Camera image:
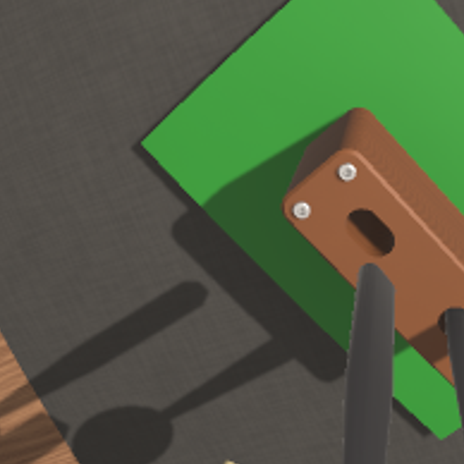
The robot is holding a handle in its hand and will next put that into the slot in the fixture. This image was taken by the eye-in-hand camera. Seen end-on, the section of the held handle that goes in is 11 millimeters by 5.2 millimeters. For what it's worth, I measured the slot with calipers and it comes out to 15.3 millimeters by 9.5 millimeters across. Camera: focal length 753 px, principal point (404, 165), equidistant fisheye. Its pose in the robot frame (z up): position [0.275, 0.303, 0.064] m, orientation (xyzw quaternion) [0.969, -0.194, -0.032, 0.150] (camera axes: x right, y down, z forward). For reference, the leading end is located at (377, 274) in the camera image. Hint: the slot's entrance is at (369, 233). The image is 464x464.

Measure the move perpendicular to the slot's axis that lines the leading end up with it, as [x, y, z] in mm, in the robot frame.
[-1.1, 4.0, 0.0]

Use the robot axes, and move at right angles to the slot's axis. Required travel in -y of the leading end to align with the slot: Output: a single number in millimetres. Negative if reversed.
-4.0

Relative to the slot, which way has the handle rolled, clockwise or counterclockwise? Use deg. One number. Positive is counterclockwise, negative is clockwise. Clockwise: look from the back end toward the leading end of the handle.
-2.9

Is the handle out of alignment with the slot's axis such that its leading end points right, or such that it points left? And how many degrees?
left, 0.3 degrees

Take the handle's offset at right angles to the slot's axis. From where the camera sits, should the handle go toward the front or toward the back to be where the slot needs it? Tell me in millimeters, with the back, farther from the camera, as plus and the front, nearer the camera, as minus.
-2.9 mm

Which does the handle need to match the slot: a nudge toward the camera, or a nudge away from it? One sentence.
It needs a nudge toward the camera.

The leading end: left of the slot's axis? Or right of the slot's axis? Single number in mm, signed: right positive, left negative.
+2.9

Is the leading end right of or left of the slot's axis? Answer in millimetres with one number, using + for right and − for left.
+2.9

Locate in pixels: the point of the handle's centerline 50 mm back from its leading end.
(368, 392)

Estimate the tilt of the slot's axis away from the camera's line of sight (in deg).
23.0 degrees

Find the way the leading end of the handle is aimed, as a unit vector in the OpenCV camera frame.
[0.00, -0.31, 0.95]

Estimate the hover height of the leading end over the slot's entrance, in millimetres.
18.2 mm

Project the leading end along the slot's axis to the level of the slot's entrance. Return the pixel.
(379, 244)

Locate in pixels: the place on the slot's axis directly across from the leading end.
(366, 262)
